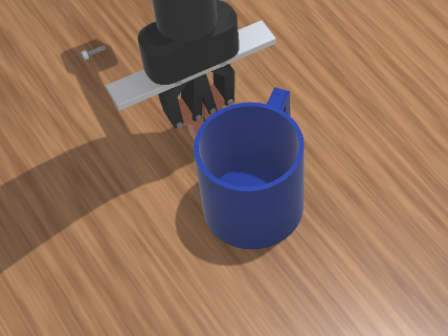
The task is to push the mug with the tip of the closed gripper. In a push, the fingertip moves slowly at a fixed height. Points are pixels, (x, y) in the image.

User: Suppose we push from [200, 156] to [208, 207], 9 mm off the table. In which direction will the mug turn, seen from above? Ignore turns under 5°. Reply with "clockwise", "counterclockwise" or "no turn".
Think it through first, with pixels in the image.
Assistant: In the image, it goes mostly down.
The center of mass is at [254, 175]. Projected to the push's height, it's at [256, 193].
The push's line passes left of the center of mass.
Pushing down, left of the center of mass, turns it counterclockwise.
Answer: counterclockwise
